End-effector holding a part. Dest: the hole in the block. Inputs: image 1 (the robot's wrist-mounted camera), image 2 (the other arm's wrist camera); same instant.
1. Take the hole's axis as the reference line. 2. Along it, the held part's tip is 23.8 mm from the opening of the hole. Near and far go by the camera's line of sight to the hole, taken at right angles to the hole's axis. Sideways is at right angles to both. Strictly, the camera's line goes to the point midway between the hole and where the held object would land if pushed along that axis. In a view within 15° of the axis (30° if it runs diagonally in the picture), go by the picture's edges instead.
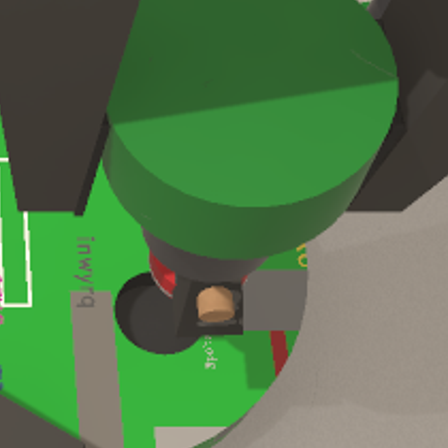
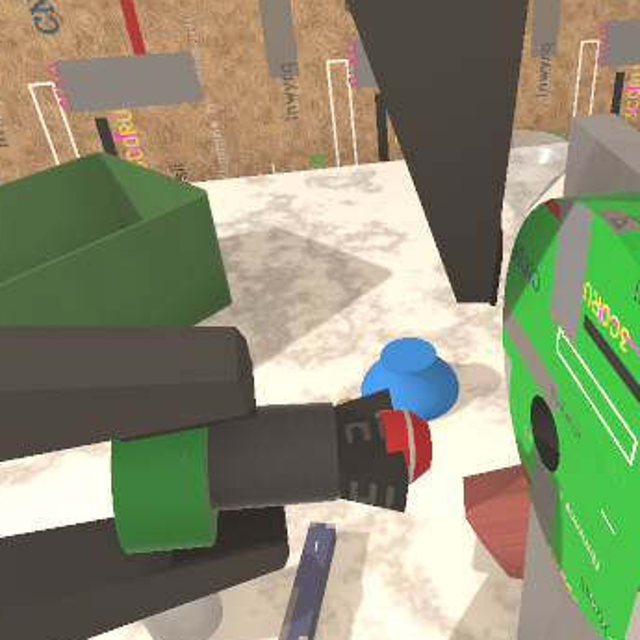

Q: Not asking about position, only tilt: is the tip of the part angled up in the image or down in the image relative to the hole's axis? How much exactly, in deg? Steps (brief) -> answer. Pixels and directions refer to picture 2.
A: Tip at (426, 445)
50 mm back along its center line: (159, 461)
If it were straight, that would be at (165, 496)
The difference has a component of 34.9 px up in the image
At about 5.46 px/mm, that's 34.9 / 5.46 = 6.4 mm
Its back end leans asin(6.4 / 50) = 7° that way, so its tip points down in the image
Answer: Down, 7 degrees
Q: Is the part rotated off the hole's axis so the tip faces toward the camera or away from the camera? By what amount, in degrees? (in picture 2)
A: Away, 4 degrees
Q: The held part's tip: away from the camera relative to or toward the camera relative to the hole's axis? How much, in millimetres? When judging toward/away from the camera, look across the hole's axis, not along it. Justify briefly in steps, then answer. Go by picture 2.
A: Picture 2: tip at (426, 445), hole at (544, 433)
Picture 1: tip at (196, 270), hole at (160, 312)
Let g be the gap along the axis, d the offset away from picture 2's camera, and s the offset downward in picture 2
s ≈ -2.3 mm
In picture 2 it looks 23.4 mm out along the axis: 0.95 g + 0.31 d = 23.4
In picture 1 it looks 1.9 mm across the axis (right is positive): 0.97 d + 0.24 s = 1.9
Solving: g = 23.8 mm, d = 2.5 mm
Answer: Away, 2.5 mm
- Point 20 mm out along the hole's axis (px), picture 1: (186, 261)
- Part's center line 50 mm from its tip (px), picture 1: (241, 101)
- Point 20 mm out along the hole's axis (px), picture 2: (449, 452)
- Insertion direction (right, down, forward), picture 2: [0.97, -0.17, 0.20]
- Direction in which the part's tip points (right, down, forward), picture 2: [0.97, -0.03, 0.25]
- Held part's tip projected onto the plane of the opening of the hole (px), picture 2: (538, 423)
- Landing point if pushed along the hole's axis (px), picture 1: (164, 330)
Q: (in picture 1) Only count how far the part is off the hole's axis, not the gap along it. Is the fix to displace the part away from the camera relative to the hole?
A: Yes
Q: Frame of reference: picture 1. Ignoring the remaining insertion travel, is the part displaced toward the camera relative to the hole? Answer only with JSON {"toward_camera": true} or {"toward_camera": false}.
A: {"toward_camera": true}
